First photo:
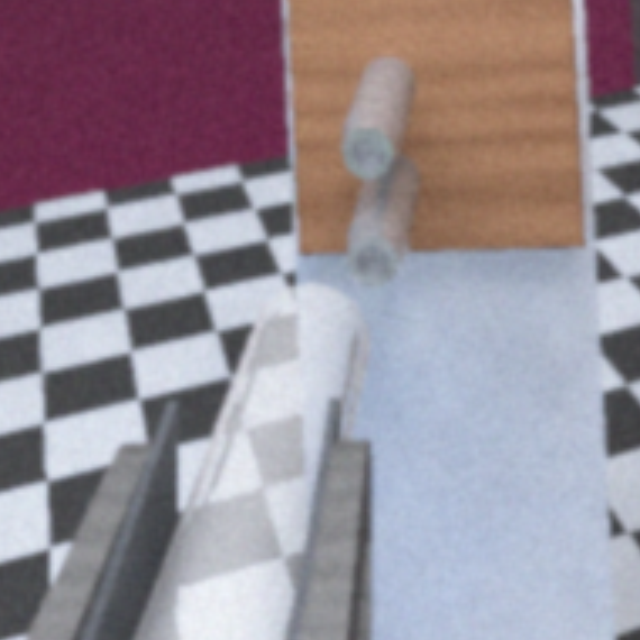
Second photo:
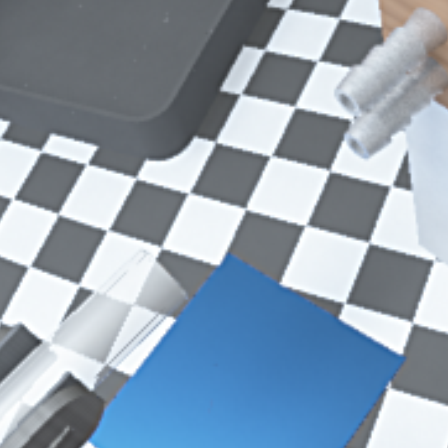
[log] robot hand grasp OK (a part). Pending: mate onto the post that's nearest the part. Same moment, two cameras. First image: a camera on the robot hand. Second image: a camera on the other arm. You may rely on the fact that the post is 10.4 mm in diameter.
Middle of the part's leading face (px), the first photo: [311, 341]
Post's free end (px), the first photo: [367, 153]
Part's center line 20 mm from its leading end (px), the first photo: [277, 456]
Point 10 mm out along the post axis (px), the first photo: [359, 181]
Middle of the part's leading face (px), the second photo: [164, 272]
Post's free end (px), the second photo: [347, 102]
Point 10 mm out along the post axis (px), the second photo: [315, 132]
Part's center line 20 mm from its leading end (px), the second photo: [93, 341]
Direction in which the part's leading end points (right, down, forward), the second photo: [0.67, -0.66, 0.33]
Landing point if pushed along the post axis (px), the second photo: [348, 99]
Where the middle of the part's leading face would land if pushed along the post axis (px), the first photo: [370, 143]

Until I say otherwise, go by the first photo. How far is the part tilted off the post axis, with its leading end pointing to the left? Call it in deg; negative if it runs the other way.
0.0

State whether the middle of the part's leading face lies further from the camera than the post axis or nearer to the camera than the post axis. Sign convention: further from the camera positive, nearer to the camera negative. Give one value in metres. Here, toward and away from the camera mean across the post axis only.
-0.0015

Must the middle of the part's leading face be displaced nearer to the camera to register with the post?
No

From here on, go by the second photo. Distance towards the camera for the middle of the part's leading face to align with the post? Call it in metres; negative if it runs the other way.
-0.0015

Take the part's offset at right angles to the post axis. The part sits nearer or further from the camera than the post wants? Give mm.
Nearer, 1.5 mm.
